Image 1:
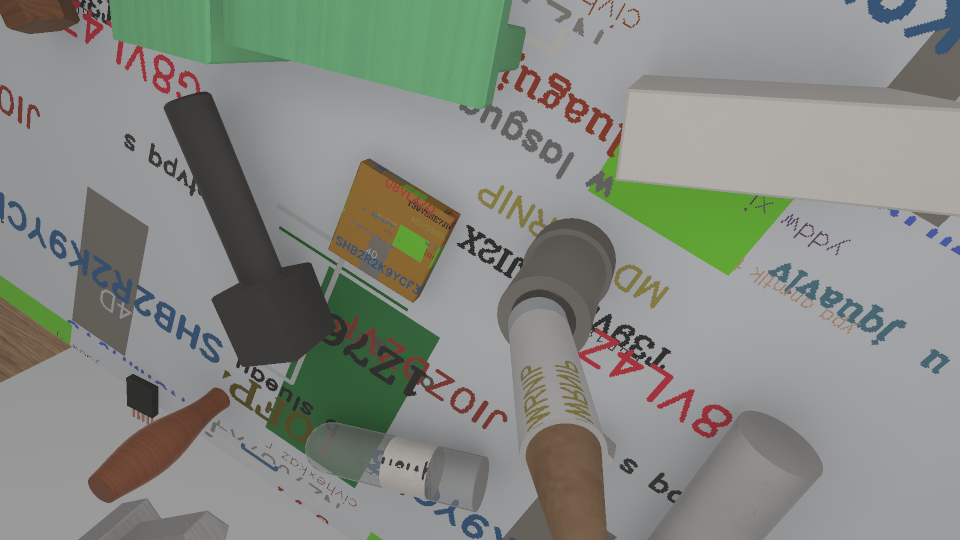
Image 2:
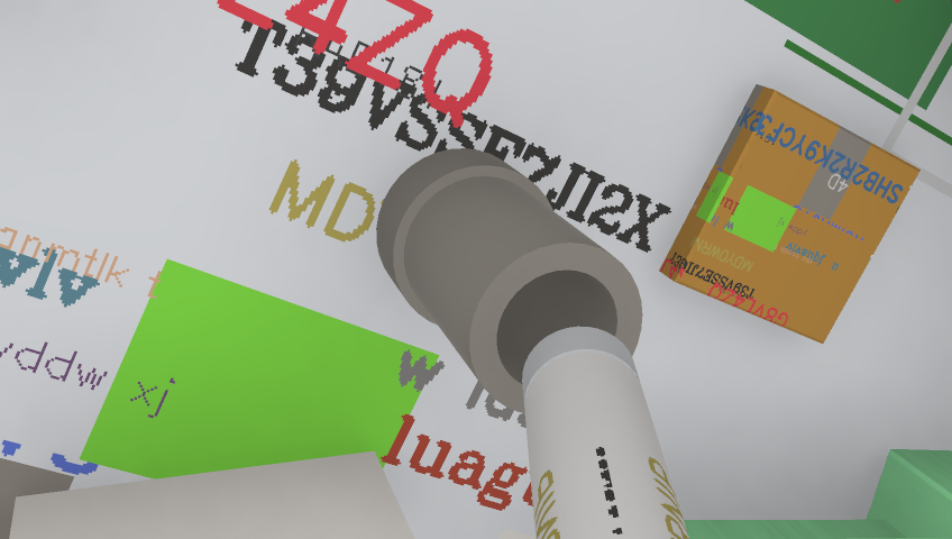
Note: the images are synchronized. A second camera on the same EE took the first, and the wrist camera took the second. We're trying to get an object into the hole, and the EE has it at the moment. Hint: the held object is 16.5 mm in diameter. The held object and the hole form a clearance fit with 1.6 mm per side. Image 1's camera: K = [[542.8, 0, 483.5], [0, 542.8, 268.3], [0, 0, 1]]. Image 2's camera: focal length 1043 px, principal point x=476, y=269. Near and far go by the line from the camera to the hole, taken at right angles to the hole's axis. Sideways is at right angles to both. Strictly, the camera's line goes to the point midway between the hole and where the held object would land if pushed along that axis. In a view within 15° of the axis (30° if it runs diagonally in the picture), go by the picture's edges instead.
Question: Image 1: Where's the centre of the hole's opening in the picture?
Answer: x=542, y=320
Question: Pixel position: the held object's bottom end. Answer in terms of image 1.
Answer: x=537, y=322
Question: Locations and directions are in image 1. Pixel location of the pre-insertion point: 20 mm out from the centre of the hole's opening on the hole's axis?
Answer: x=526, y=353
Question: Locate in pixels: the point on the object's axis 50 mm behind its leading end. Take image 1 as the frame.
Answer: x=560, y=439
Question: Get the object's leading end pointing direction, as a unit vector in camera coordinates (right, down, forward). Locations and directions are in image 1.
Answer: [0.00, -0.36, 0.93]
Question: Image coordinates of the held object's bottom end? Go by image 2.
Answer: x=578, y=375
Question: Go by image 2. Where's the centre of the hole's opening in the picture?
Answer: x=558, y=331
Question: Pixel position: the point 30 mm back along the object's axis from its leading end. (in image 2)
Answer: x=601, y=490
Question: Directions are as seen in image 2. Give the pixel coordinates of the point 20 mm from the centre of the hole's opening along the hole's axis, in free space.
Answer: x=614, y=388
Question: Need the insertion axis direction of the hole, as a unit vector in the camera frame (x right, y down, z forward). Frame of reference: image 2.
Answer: [-0.31, -0.33, 0.89]
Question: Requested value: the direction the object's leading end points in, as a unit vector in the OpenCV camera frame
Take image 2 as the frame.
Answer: [0.00, -0.36, 0.93]
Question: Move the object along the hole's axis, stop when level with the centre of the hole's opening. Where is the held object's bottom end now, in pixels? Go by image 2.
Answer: x=556, y=352
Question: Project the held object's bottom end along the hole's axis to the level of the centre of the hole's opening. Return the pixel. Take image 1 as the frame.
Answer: x=543, y=309
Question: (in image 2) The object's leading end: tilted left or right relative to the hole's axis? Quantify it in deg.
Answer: Right, 14°
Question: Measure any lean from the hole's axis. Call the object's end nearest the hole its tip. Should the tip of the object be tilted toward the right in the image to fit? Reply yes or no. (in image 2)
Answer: no
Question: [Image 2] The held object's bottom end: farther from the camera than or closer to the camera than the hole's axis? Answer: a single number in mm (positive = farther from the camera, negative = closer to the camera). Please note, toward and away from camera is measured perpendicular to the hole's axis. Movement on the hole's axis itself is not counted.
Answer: 2.6
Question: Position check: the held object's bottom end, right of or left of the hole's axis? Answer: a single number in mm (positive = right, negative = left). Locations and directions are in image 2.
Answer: -2.4
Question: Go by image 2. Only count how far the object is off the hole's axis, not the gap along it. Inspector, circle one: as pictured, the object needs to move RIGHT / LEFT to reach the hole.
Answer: Right
